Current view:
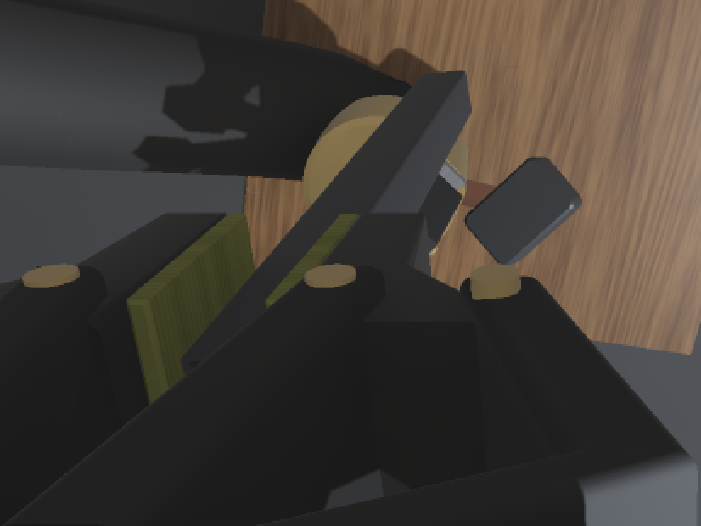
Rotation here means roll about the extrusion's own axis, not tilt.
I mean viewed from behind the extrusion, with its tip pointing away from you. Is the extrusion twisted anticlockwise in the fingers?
yes
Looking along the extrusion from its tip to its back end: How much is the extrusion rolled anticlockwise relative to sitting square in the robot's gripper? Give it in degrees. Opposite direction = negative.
-5.4
